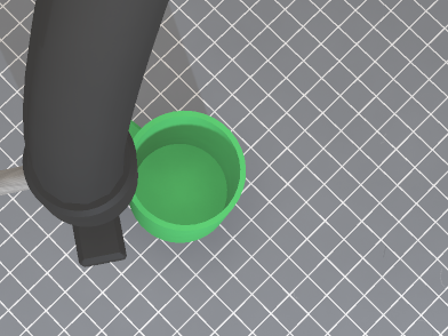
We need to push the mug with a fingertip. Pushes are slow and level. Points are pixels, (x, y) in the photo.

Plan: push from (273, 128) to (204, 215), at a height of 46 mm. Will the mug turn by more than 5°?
Yes
